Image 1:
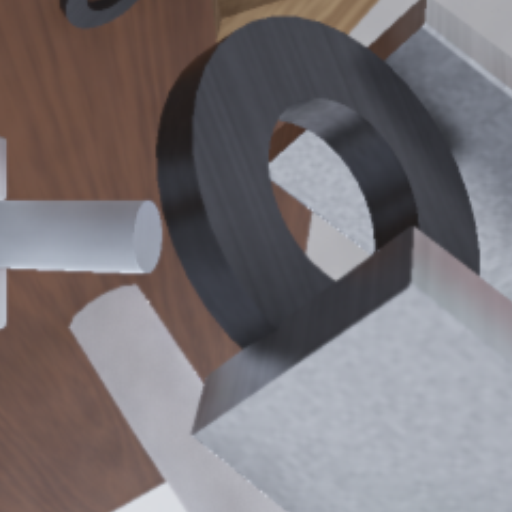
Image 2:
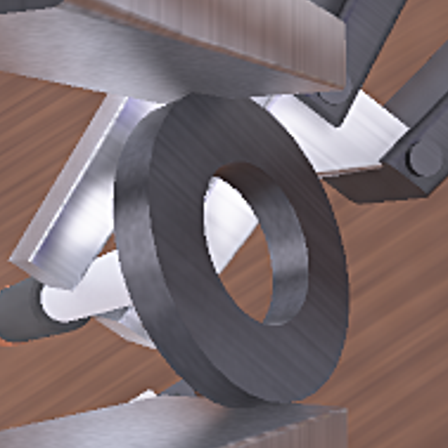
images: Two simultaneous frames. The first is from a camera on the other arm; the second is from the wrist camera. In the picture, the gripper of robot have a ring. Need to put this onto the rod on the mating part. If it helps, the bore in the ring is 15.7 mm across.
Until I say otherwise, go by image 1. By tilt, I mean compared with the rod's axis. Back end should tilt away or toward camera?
away

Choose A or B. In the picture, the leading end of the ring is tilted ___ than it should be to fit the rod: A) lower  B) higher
A

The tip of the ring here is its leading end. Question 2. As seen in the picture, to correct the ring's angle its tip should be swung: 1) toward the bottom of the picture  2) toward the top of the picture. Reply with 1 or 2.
2

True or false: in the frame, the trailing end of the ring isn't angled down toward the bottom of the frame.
True

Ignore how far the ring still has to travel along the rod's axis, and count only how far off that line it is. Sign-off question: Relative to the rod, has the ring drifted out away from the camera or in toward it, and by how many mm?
In toward the camera, 1 mm

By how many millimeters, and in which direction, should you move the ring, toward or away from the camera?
1 mm away from the camera

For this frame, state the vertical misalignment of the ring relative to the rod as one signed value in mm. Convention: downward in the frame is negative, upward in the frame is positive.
+2 mm
